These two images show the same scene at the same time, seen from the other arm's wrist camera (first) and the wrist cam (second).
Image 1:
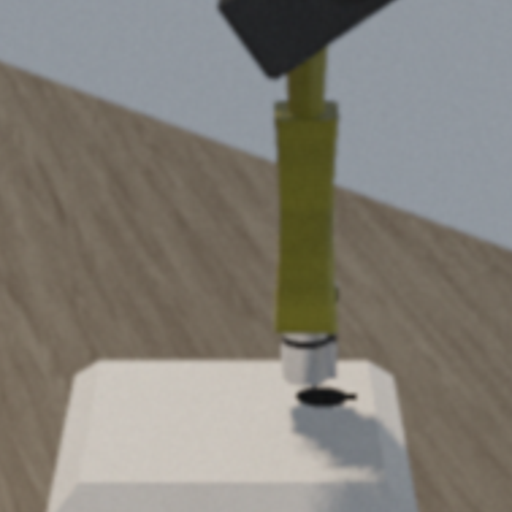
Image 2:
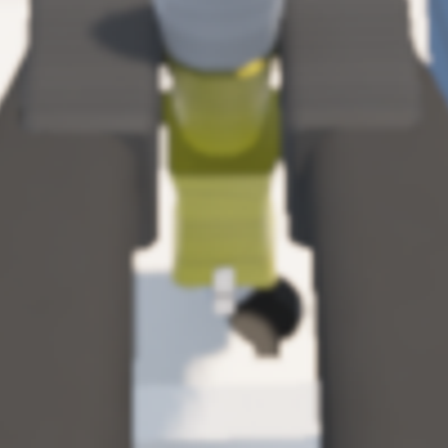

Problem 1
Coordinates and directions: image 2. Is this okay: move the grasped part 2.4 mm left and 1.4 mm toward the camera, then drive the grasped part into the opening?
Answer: Not yet. That move goes the wrong way. Move the grasped part 2.4 mm right and 1.4 mm toward the camera. Then push it straight in.
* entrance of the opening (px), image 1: [322, 396]
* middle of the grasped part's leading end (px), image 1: [305, 377]
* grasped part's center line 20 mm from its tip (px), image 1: [306, 139]
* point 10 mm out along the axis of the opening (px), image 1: [323, 282]
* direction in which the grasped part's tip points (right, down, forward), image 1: [0.01, 0.96, 0.28]
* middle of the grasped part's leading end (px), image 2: [224, 270]
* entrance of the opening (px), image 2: [266, 309]
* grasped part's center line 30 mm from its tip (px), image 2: [220, 72]
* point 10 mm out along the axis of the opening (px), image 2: [267, 253]
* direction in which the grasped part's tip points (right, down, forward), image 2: [0.00, 0.52, 0.86]
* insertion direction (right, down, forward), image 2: [0.00, 0.51, 0.86]
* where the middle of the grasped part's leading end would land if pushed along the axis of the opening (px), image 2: [224, 285]
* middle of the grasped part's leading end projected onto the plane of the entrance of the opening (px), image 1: [305, 407]
